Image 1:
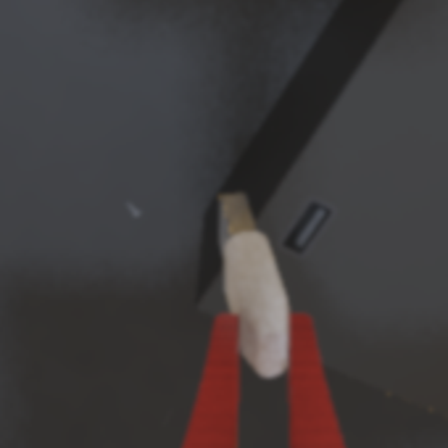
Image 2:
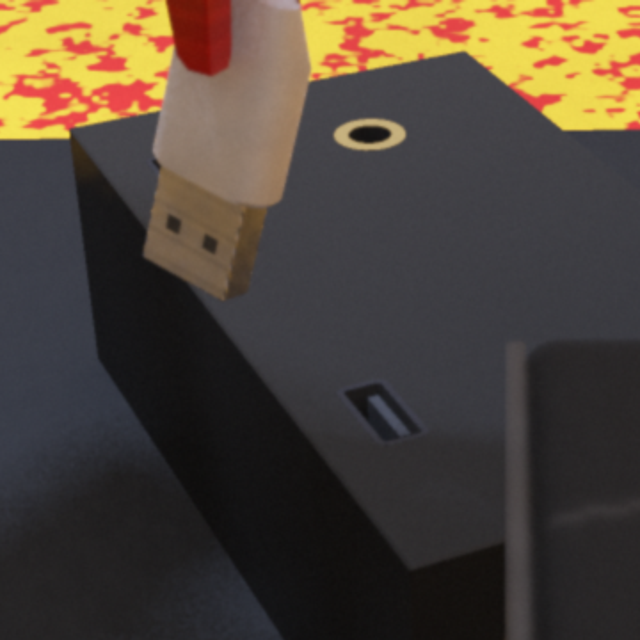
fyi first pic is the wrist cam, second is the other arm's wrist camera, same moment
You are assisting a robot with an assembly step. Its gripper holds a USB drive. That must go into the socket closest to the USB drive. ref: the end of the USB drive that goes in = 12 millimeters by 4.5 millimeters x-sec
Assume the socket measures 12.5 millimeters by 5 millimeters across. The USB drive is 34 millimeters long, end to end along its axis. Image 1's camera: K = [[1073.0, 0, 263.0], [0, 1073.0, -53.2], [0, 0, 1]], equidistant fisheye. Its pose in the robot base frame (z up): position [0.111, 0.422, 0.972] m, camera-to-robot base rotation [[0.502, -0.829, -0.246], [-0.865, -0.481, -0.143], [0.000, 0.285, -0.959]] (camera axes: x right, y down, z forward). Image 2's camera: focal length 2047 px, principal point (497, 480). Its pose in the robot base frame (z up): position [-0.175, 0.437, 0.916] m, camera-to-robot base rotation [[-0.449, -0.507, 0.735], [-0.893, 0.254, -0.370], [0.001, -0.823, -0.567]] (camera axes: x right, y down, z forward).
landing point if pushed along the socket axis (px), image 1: (235, 165)
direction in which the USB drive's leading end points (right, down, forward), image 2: [-0.26, 0.84, 0.48]
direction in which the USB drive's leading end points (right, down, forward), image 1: [-0.21, -0.44, 0.87]

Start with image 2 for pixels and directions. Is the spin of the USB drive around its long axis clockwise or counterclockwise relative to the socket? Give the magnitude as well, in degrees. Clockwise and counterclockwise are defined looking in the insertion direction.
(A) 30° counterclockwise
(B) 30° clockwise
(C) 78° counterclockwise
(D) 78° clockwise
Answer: A

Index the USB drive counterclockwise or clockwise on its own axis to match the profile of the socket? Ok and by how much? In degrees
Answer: clockwise, 30°
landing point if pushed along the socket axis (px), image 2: (209, 430)
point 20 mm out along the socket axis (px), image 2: (376, 264)
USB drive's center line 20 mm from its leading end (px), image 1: (254, 295)
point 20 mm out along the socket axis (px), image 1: (310, 283)
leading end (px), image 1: (232, 219)
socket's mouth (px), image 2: (382, 411)
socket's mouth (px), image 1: (306, 228)

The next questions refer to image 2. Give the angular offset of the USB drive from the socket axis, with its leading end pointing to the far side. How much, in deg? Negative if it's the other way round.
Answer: -3

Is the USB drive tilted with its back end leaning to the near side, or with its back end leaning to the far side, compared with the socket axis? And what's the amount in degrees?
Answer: far side, 3°
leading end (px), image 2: (194, 275)
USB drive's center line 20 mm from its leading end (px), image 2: (230, 111)

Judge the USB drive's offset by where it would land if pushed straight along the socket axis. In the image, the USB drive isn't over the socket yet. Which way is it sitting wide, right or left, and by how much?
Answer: Left, 20 mm

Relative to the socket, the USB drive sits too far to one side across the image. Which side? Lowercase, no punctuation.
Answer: left
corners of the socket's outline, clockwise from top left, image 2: (342, 391), (379, 382), (423, 432), (384, 442)

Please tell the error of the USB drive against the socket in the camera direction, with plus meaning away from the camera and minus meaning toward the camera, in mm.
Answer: -2 mm
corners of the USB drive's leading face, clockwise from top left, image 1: (219, 195), (244, 192), (244, 241), (220, 244)
